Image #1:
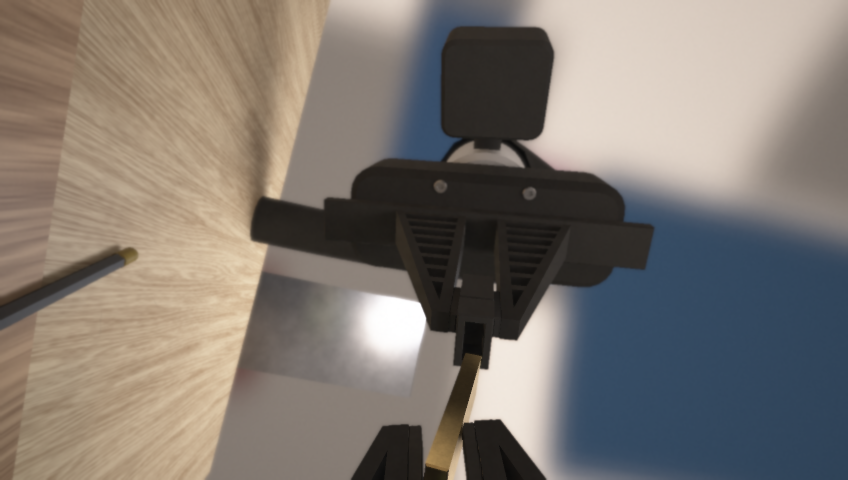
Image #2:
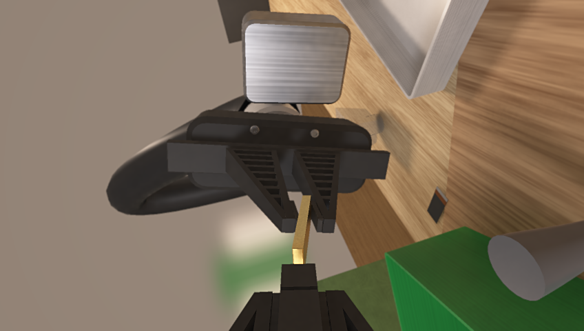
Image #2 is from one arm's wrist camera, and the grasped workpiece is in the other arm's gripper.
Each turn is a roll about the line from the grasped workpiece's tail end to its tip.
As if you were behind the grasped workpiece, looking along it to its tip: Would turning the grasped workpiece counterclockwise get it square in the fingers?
Yes
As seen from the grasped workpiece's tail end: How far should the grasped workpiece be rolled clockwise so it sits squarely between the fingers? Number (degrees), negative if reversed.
-9
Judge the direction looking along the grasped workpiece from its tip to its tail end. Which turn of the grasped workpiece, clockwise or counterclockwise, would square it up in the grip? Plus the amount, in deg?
Clockwise, 9 degrees
